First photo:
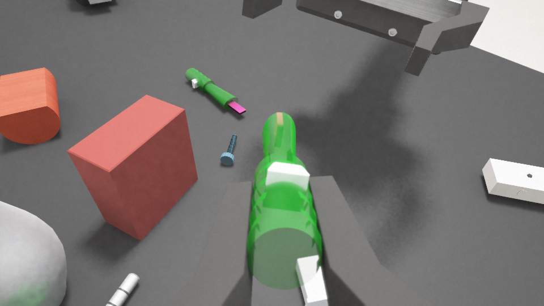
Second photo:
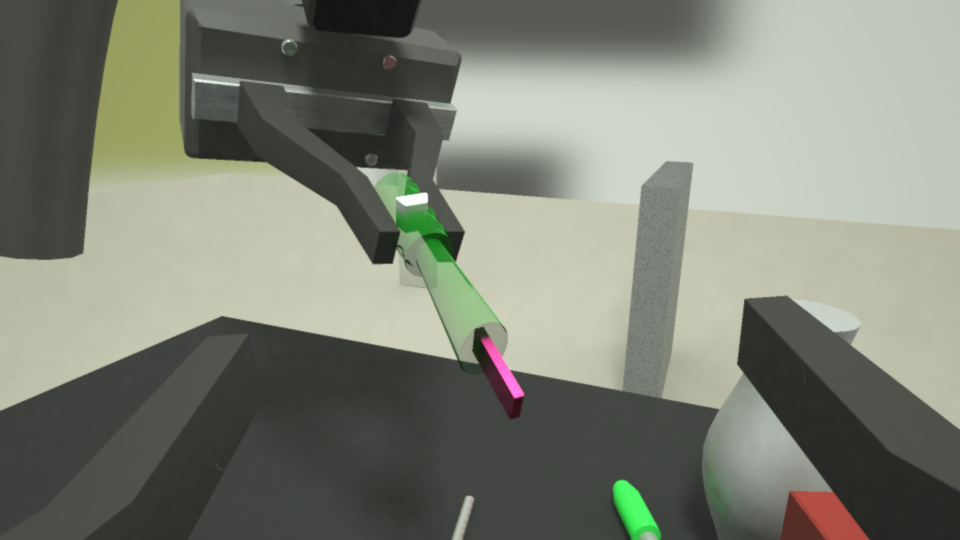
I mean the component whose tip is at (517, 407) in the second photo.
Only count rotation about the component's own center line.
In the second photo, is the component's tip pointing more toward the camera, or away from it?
Toward

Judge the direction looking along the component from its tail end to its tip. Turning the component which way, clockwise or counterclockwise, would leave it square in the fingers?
Counterclockwise

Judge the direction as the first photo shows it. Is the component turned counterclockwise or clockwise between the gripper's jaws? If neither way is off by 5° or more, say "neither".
Clockwise
